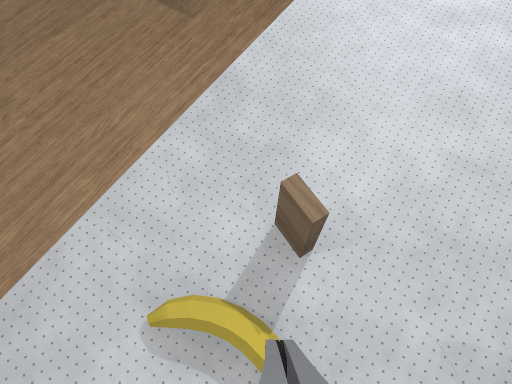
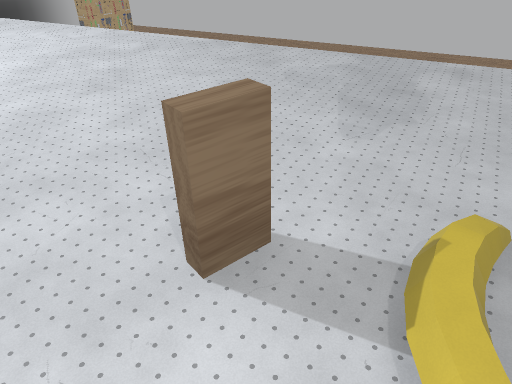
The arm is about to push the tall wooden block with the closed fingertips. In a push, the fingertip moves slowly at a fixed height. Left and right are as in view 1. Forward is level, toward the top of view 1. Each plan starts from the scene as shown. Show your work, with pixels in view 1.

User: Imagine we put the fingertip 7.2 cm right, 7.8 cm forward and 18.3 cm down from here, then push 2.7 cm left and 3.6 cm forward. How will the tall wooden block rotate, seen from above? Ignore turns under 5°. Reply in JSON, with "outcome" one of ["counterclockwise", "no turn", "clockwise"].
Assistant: Center of mass: (298, 218)
Path: (342, 279) to (309, 241)
The line of the push goes through the center of mass.
That leaves almost no lever to turn it.
Answer: {"outcome": "no turn"}

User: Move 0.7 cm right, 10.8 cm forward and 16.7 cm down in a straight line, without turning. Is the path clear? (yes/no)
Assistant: Path of the gripper's tip: (278, 364) to (269, 240)
Height above the table: 20.9 cm to 4.2 cm
Nothing is in the way.
Answer: yes

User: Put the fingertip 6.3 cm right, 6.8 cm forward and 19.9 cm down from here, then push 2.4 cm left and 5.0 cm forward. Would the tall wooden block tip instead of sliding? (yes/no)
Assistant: Center of mass: (298, 218)
Path: (329, 295) to (300, 243)
The push is 0.9 cm up, and the edge of the base is 2.2 cm past the center of mass.
Tipping takes table friction over about 2.4, and most tables have less.
Answer: no

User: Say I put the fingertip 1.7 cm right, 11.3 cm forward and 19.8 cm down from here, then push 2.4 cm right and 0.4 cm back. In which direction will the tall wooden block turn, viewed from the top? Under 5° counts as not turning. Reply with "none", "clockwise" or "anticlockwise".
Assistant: Center of mass: (298, 218)
Path: (278, 247) to (303, 251)
Looking along the push, its line passes 1.8 cm right of the center of mass.
Pushing on the right turns it counterclockwise.
Answer: anticlockwise

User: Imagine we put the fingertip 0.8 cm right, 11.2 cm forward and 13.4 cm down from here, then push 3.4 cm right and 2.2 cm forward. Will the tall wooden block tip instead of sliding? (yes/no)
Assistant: Center of mass: (298, 218)
Path: (272, 221) to (313, 197)
The push is 7.5 cm up, and the edge of the base is 0.8 cm past the center of mass.
Tipping takes table friction over about 0.1, and most tables have more.
Answer: yes
